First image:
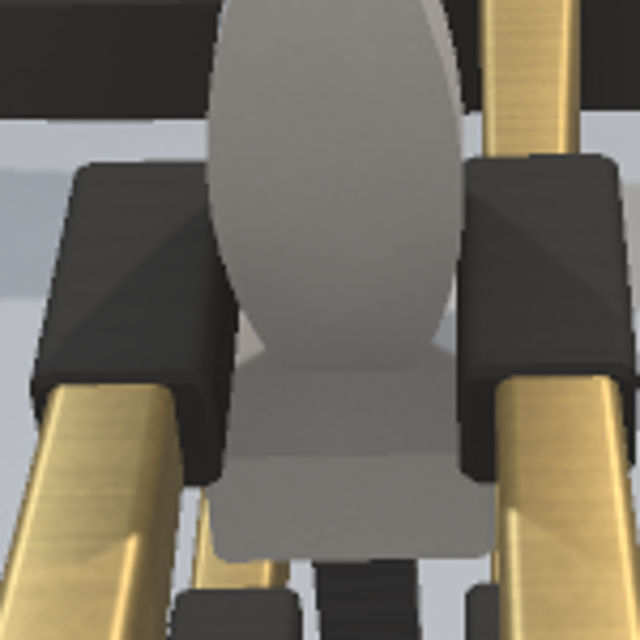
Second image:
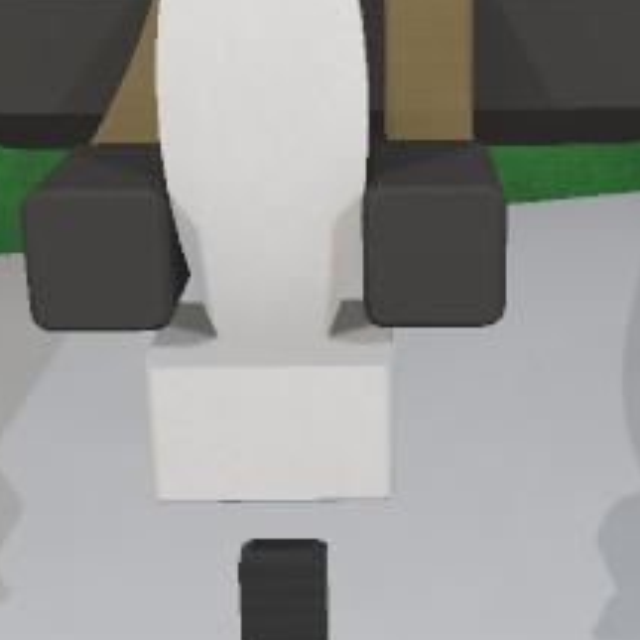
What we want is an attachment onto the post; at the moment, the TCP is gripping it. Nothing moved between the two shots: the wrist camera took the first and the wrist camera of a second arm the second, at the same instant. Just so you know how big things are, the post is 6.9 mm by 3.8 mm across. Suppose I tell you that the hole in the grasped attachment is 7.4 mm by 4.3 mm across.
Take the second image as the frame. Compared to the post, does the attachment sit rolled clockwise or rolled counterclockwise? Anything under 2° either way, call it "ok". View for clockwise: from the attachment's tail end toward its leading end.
ok

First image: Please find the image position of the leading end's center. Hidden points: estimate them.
[358, 458]

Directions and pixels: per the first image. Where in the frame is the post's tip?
[363, 526]

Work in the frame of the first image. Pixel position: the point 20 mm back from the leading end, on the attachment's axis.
[344, 251]

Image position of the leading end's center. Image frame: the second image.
[280, 460]

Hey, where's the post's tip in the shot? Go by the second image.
[283, 544]

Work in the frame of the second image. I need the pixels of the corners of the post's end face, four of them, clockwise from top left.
[252, 538], [314, 538], [313, 549], [250, 550]

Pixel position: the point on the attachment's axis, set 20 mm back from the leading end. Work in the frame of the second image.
[270, 211]

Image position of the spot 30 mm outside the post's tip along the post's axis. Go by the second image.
[270, 176]

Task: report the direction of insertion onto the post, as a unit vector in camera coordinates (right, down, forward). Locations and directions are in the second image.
[0.00, 0.94, 0.34]

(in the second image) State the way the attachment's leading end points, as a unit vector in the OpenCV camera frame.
[0.01, 0.94, 0.34]

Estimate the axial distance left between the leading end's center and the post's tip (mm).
7.4

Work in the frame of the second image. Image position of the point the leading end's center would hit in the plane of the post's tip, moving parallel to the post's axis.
[283, 544]

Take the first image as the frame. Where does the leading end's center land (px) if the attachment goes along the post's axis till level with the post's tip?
[363, 526]
